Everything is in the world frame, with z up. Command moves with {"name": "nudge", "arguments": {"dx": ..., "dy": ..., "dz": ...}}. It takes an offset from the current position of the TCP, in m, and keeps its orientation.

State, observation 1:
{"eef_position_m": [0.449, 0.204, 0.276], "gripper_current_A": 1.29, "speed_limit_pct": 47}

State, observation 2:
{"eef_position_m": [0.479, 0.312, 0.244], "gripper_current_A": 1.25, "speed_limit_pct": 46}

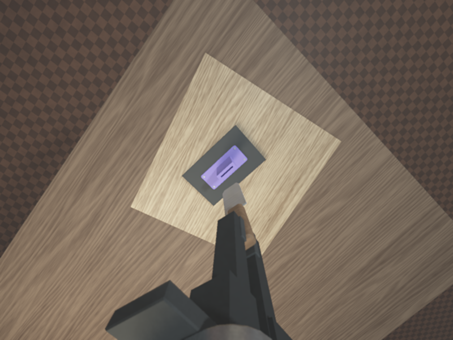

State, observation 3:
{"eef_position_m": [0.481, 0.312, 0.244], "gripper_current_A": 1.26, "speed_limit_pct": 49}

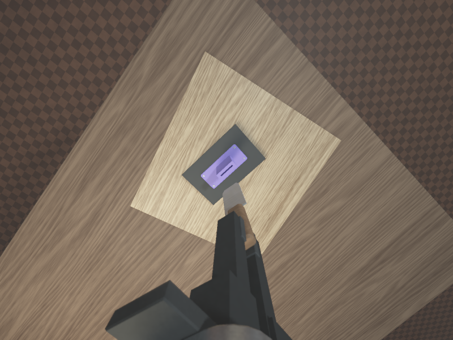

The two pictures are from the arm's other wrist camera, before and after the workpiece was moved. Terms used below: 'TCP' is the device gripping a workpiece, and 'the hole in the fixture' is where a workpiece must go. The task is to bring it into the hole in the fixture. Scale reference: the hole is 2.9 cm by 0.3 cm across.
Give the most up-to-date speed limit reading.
49%

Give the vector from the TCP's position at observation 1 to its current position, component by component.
[0.032, 0.108, -0.032]

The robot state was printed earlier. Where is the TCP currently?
[0.481, 0.312, 0.244]

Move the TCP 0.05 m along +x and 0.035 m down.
{"name": "nudge", "arguments": {"dx": 0.050, "dy": 0.000, "dz": -0.035}}
